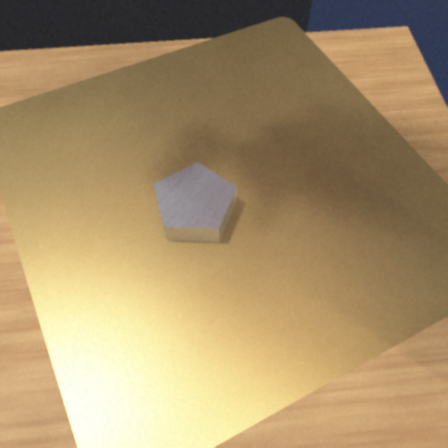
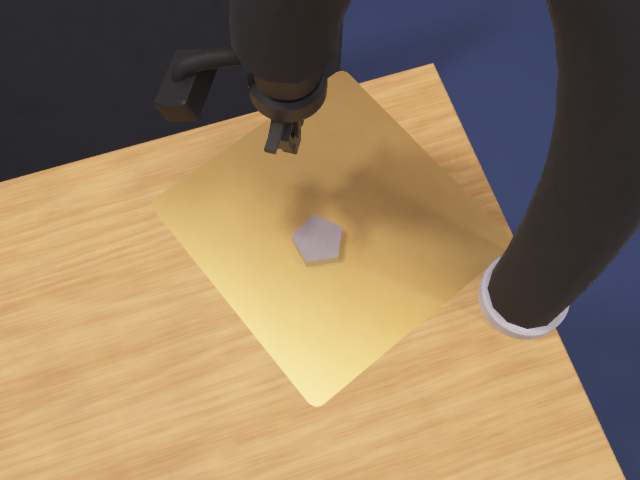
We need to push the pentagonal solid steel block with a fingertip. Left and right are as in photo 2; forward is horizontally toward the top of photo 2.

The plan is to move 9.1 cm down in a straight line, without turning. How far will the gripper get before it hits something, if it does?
All the way
